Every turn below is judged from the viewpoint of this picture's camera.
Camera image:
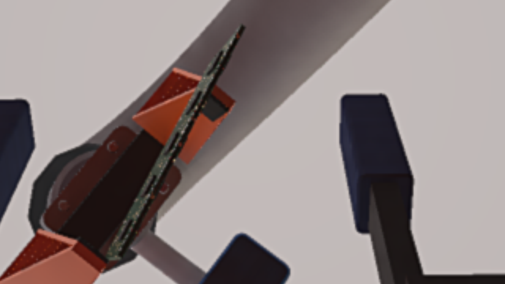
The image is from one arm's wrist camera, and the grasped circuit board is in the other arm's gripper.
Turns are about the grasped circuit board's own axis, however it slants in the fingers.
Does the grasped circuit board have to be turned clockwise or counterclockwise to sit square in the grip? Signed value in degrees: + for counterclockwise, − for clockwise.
-11
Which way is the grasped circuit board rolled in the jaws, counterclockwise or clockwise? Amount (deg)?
counterclockwise, 11 deg
